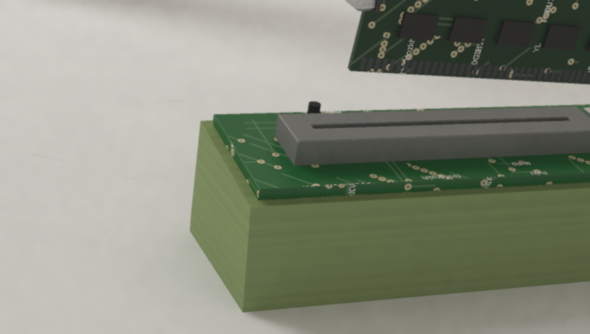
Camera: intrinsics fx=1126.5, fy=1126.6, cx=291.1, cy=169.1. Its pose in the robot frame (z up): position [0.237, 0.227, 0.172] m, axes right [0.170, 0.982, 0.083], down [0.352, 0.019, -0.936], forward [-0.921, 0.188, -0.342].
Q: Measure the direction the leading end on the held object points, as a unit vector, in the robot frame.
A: [-0.16, -0.10, -0.98]

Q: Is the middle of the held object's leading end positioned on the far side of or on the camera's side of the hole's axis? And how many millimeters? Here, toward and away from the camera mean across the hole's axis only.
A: camera's side, 10.5 mm

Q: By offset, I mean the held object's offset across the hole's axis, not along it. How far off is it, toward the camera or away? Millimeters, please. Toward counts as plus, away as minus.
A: +10.5 mm

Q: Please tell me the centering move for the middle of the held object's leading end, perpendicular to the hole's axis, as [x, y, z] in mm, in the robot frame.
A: [-12.5, -3.1, 1.8]

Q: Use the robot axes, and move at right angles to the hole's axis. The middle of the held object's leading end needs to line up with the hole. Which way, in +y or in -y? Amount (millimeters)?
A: -y, 3.1 mm

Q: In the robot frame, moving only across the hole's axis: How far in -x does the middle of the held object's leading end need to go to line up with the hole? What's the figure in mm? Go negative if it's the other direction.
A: 12.5

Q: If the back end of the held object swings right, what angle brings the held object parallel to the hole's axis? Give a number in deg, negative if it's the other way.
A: -5

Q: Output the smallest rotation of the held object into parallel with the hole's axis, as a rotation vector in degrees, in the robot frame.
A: [4, -1, -1]
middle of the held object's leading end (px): (486, 77)
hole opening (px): (447, 122)
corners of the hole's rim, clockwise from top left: (316, 124), (564, 117), (568, 120), (319, 128)
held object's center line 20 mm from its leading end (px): (509, 5)
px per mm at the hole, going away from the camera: 1.5
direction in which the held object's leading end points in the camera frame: [-0.21, 0.86, 0.46]
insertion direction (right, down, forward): [-0.13, 0.88, 0.46]
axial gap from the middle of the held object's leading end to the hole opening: 19.2 mm
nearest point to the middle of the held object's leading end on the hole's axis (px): (461, 58)
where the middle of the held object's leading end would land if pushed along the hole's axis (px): (471, 143)
